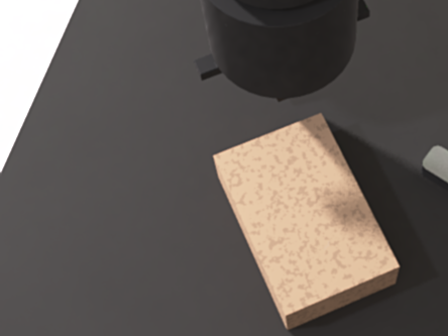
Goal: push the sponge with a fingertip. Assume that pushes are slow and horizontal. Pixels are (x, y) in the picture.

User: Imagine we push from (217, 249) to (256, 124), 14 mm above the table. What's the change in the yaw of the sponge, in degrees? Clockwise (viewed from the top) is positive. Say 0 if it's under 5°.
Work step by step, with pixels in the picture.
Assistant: In the picture, it goes mostly up.
The center of mass is at (304, 219).
The push's line passes left of the center of mass.
Pushing up, left of the center of mass, turns it clockwise.
Answer: 27
